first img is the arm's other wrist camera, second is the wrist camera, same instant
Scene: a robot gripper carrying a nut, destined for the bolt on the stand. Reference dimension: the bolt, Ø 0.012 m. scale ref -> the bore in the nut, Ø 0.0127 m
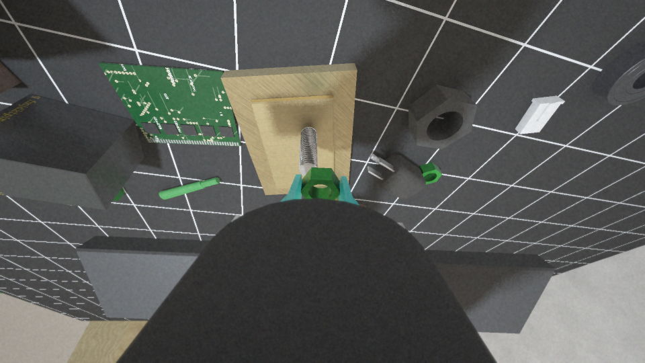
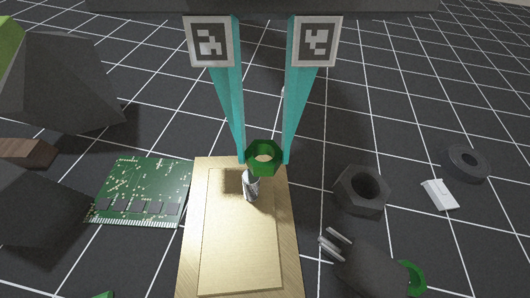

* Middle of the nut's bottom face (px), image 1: [320, 180]
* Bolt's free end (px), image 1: [308, 170]
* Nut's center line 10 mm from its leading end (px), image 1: [320, 192]
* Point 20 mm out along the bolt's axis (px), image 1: [308, 196]
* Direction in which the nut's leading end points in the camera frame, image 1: [0.02, -0.67, 0.74]
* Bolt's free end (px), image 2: [251, 175]
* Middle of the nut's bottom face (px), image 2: [263, 162]
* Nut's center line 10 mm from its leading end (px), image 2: [263, 152]
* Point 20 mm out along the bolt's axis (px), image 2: [251, 160]
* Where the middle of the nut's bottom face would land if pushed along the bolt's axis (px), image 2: [262, 171]
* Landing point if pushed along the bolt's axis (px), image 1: [320, 166]

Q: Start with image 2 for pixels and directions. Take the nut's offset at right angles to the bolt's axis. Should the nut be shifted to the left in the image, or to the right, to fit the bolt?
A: It should be shifted to the left.

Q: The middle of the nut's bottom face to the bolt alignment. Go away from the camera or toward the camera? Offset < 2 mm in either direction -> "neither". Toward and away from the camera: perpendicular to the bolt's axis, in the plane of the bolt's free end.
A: Toward

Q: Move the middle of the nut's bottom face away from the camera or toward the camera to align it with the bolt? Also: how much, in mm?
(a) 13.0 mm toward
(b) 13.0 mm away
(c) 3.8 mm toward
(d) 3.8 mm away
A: c

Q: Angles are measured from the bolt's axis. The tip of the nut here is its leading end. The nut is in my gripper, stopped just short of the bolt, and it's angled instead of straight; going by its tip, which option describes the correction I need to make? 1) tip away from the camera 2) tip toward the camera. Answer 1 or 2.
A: 1

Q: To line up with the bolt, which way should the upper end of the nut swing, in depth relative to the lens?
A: Toward the lens

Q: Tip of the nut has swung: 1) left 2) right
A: 2

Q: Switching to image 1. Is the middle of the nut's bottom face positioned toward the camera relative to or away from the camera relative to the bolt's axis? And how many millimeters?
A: Toward, 3.4 mm

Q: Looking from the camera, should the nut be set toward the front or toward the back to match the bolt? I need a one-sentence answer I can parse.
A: It should be set toward the back.
